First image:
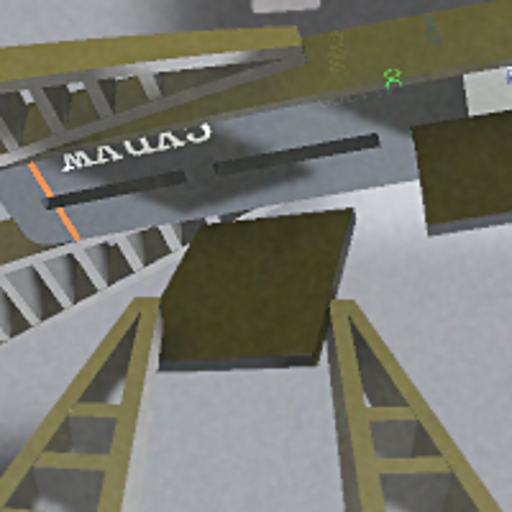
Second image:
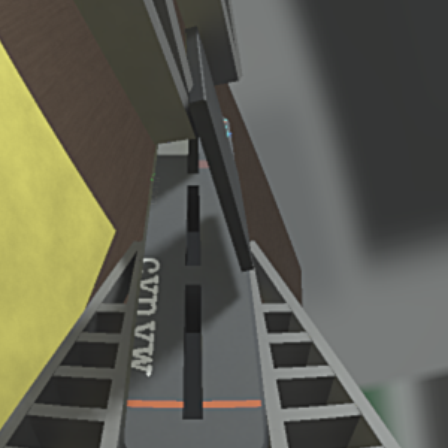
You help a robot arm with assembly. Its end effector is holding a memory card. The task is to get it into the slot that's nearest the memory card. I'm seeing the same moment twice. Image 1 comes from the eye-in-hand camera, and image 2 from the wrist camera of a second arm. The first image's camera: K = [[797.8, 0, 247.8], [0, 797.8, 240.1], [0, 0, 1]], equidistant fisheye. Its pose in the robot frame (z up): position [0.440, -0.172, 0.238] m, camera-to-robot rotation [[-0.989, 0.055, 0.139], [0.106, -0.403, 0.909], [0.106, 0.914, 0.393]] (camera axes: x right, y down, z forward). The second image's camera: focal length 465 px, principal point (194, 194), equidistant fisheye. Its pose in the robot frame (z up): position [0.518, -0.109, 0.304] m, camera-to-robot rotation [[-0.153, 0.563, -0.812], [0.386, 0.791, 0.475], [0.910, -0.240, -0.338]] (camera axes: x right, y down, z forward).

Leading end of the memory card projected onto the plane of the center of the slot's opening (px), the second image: (238, 237)
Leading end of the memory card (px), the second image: (240, 219)
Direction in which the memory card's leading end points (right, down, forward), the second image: [0.26, 0.72, 0.65]
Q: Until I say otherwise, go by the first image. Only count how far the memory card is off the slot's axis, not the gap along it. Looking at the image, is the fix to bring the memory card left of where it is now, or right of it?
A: The fix is to bring it right.
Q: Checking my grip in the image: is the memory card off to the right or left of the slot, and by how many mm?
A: Left, 2.4 mm
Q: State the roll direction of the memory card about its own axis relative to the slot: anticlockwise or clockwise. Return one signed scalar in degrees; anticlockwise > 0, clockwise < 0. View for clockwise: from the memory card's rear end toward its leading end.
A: 1
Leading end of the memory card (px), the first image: (276, 221)
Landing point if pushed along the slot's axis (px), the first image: (277, 201)
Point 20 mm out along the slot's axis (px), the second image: (193, 126)
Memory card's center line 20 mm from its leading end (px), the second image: (213, 128)
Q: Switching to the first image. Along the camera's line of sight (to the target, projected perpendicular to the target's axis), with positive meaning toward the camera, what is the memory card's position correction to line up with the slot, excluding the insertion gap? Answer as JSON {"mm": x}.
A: {"mm": 9.4}
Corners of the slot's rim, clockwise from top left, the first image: (211, 163), (377, 132), (381, 146), (217, 176)
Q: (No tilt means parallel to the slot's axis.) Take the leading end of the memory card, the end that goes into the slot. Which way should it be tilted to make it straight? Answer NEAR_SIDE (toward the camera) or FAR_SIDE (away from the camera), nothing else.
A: NEAR_SIDE
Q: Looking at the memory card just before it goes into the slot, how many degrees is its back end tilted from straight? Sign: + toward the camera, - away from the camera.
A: +13°
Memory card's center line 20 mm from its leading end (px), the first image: (242, 303)
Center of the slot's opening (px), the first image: (295, 155)
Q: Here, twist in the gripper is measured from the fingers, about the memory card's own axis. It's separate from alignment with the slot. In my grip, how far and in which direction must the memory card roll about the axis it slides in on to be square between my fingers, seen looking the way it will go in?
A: 17° clockwise
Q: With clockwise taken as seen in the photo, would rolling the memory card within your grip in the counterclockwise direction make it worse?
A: Yes
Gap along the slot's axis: 4.3 mm
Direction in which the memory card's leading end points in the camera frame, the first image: [0.25, -0.54, 0.80]
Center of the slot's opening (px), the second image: (193, 221)
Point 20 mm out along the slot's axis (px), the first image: (293, 258)
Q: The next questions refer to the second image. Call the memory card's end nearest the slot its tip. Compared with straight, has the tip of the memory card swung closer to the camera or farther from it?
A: farther
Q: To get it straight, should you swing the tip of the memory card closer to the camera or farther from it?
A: closer
